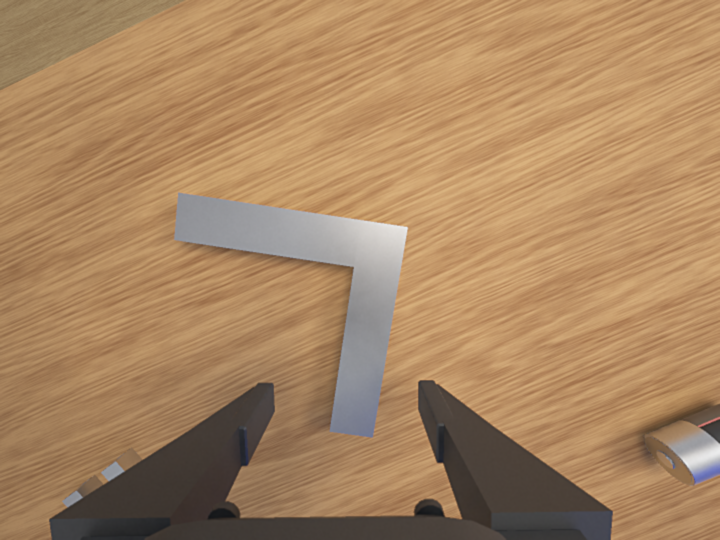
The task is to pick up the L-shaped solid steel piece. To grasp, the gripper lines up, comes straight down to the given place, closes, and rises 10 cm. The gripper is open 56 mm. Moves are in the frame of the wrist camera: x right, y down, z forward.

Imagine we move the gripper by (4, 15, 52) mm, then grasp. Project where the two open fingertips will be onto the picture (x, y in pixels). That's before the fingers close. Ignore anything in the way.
(310, 380) and (406, 379)

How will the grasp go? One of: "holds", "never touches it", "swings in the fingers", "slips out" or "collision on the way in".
swings in the fingers
